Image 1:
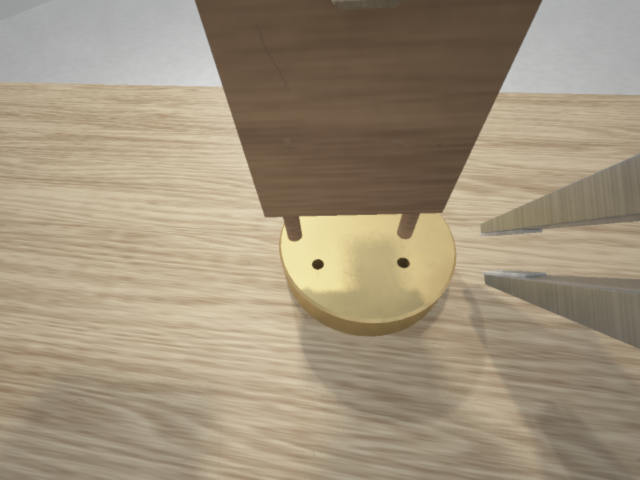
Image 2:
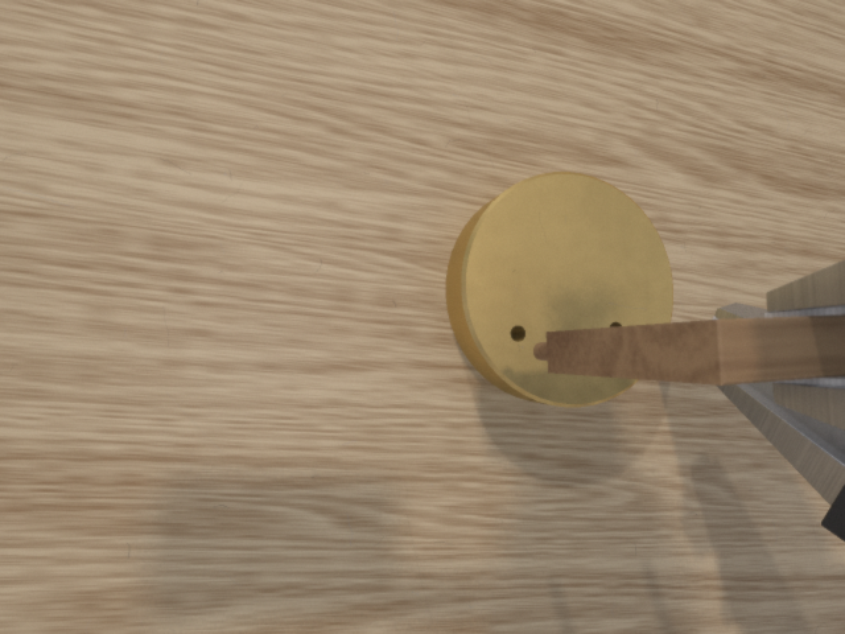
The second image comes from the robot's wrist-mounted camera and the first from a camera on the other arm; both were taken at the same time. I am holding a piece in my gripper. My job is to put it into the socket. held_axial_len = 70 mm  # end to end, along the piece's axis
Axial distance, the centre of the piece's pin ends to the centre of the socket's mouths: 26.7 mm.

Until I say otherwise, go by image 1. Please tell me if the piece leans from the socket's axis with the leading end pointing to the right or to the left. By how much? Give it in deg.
0°

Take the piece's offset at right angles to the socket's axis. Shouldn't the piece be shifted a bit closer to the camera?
No

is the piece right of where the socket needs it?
no

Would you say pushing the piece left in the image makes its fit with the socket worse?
Yes

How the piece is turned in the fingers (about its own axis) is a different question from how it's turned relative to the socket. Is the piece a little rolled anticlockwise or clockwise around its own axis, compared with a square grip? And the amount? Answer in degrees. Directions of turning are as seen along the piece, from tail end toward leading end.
0°
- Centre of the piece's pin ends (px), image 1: x=349, y=235
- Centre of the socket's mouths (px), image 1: x=360, y=263
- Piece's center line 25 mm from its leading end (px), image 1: x=353, y=176
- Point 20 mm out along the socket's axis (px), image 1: x=364, y=234
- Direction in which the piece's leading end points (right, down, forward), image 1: [0.04, 0.59, 0.80]
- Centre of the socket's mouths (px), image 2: x=568, y=331
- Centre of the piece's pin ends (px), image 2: x=598, y=348
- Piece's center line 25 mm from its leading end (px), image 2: x=657, y=347
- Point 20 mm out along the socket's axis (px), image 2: x=603, y=329
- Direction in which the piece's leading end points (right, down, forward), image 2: [-0.27, 0.06, 0.96]
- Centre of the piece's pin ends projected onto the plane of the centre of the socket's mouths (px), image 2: x=552, y=349
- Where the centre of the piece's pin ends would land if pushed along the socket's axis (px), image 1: x=346, y=275
